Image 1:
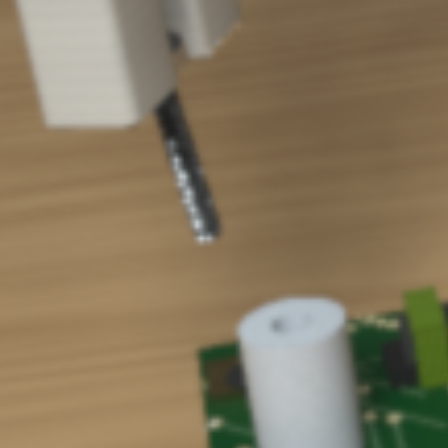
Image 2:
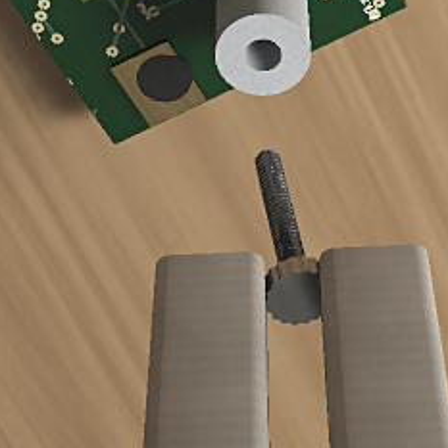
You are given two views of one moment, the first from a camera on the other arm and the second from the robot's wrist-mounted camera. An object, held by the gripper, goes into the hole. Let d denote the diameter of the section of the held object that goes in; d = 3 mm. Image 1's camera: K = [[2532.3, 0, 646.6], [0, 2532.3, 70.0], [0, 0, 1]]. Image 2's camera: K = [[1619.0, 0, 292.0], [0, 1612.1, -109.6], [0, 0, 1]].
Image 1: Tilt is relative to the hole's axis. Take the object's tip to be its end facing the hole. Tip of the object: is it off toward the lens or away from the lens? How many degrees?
Away from the lens, 5°

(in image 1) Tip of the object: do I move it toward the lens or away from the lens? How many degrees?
Toward the lens, 5°

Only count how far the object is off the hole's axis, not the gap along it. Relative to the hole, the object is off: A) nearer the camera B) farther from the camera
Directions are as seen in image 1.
B

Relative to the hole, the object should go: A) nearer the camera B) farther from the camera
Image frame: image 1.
A

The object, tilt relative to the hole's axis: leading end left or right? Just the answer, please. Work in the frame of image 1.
right

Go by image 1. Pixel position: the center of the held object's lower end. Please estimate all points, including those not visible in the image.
(209, 234)

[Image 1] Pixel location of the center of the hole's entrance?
(292, 323)

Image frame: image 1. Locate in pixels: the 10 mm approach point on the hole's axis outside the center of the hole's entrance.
(277, 235)

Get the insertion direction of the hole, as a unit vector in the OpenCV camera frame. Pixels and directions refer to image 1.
[0.09, 0.92, 0.38]

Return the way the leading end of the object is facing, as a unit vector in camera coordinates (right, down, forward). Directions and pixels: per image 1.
[0.19, 0.86, 0.48]

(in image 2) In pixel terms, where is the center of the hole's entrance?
(263, 55)

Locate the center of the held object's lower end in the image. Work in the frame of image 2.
(267, 159)

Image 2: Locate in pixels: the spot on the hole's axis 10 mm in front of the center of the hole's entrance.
(264, 103)

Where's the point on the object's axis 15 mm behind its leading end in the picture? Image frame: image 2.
(289, 250)

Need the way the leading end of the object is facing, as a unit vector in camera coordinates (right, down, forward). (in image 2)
[-0.16, -0.49, 0.86]

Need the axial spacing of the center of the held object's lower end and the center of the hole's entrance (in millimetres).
10

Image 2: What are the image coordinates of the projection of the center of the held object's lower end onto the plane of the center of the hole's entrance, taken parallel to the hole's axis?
(266, 109)

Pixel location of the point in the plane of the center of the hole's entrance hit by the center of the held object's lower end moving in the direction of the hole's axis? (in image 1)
(224, 320)
